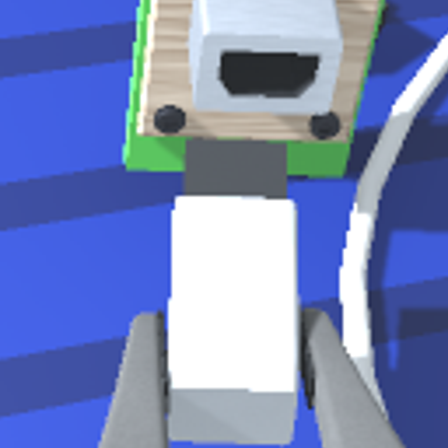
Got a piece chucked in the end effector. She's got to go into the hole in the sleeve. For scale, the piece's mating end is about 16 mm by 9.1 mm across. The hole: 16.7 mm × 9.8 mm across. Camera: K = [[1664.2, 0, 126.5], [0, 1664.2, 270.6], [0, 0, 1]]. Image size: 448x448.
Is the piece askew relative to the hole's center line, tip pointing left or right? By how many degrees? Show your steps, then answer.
Tip at (234, 157)
30 mm back along its center line: (232, 307)
If it were straight, that would be at (250, 294)
The difference has a component of 19.1 px left
At about 6.73 px/mm, that's 19.1 / 6.73 = 2.8 mm
Its tail end leans asin(2.8 / 30) = 5° that way, so its tip points right
=> 5 deg right
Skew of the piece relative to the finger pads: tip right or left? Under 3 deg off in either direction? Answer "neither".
right
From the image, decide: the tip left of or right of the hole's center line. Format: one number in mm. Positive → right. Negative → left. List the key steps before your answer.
Tip at (234, 157), hole at (267, 74)
Gap along the axis ≈ 20.3 mm
Pushed straight in, it lands at (224, 76)
Its miss has a component of 42.7 px left
Scale that way ≈ 5.94 px/mm
Offset = 42.7 / 5.94 = 7.2 mm
=> -7.2
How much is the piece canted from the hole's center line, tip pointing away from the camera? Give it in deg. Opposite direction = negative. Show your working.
Tip at (234, 157)
30 mm back along its center line: (232, 307)
If it were straight, that would be at (250, 294)
The difference has a component of 11.2 px away from the camera
At about 4.52 px/mm, that's 11.2 / 4.52 = 2.5 mm
Its tail end leans asin(2.5 / 30) = 5° that way, so its tip points towards the camera
=> -5
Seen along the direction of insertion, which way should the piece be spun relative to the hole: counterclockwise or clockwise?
It should be spun clockwise.
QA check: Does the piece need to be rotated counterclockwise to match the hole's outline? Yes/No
No
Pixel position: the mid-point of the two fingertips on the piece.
(228, 324)
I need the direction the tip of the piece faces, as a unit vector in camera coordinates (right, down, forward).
[0.05, -0.79, 0.62]
